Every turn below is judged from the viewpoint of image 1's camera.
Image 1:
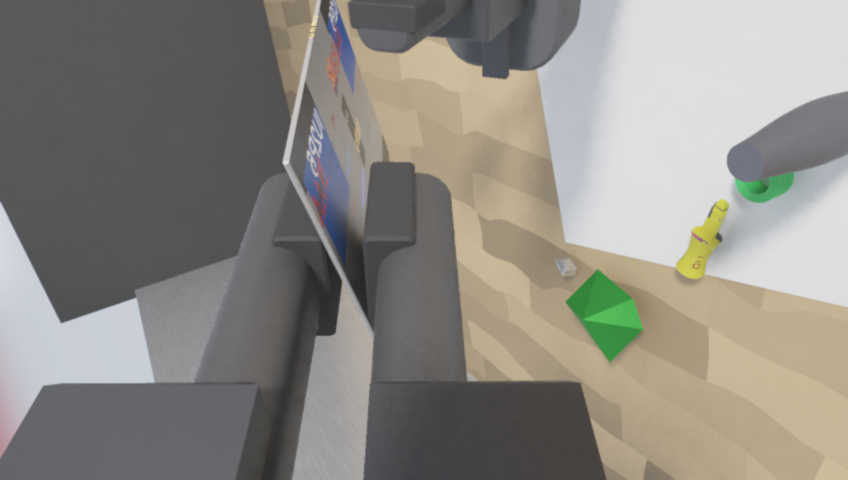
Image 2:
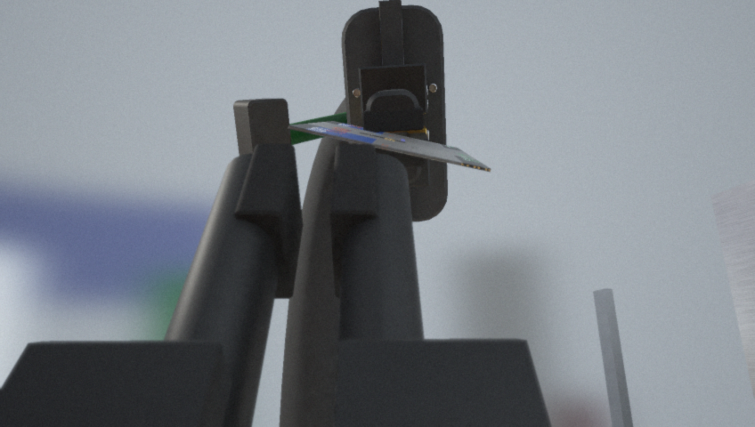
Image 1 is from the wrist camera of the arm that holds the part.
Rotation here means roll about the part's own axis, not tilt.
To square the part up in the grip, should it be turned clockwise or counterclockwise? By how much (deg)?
15.2° clockwise
